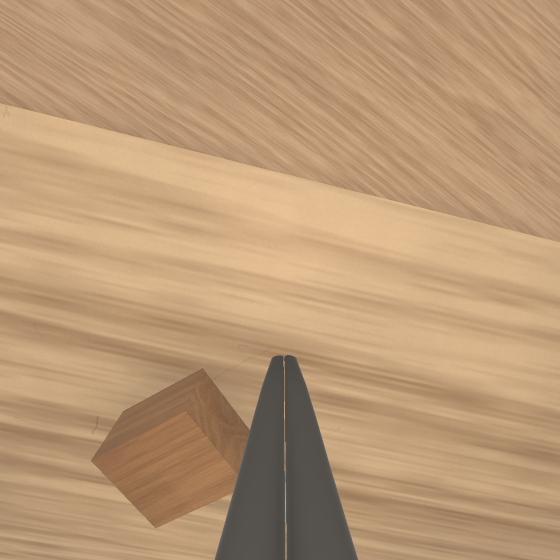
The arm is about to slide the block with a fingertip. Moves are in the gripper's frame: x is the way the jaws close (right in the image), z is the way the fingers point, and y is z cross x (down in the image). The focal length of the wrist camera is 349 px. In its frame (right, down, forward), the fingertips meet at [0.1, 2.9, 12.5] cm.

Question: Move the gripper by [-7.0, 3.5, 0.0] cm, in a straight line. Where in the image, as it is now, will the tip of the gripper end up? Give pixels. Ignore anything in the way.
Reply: [106, 441]

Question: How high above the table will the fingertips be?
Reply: 1.5 cm

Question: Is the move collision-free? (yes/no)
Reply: no
